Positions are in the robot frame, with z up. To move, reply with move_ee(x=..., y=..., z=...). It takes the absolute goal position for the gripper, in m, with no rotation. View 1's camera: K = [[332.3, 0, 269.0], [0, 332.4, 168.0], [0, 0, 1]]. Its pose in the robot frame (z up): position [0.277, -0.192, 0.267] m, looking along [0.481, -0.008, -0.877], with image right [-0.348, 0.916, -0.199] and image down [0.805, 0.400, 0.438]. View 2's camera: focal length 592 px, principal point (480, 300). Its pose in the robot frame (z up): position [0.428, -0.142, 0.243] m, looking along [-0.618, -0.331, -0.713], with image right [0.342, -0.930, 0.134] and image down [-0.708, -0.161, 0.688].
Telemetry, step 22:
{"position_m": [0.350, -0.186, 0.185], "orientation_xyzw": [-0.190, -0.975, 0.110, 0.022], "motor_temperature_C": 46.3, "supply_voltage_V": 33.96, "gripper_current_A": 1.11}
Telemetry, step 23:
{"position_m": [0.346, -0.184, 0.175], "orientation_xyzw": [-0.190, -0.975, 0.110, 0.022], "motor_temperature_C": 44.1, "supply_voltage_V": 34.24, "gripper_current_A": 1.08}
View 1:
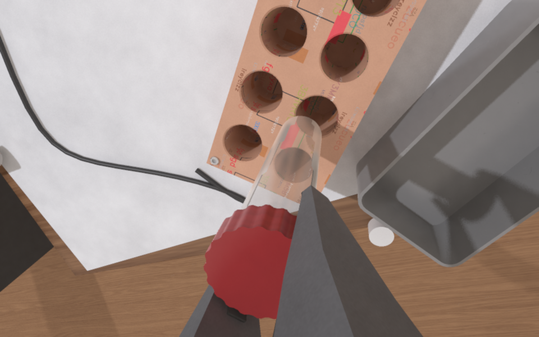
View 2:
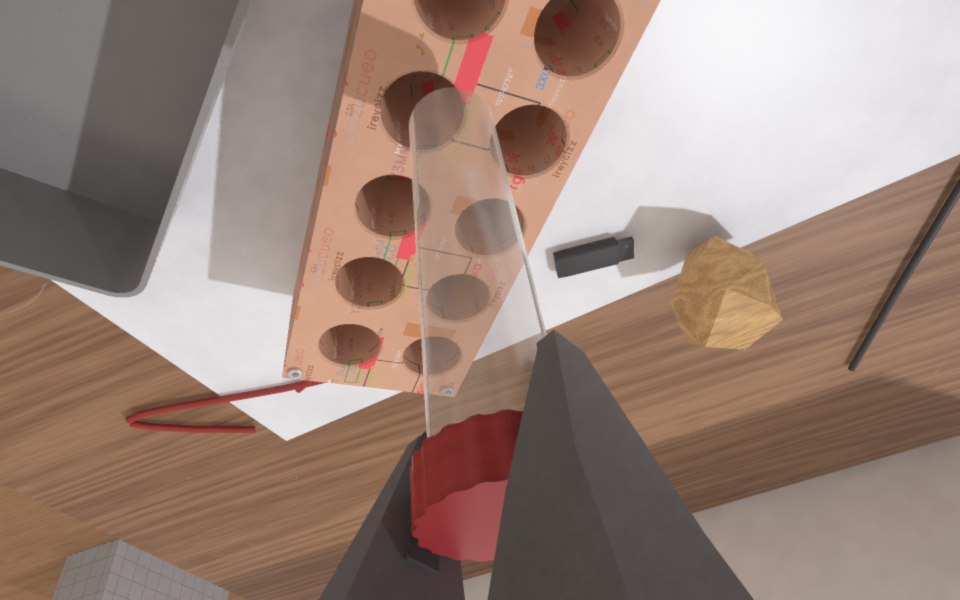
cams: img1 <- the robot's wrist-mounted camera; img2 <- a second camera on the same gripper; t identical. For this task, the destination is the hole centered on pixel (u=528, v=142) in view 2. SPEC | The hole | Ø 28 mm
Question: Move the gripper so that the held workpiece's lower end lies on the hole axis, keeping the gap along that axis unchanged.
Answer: move_ee(x=0.338, y=-0.218, z=0.175)
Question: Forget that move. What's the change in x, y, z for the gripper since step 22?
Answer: [-0.004, 0.002, -0.010]
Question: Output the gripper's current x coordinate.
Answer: 0.346 m
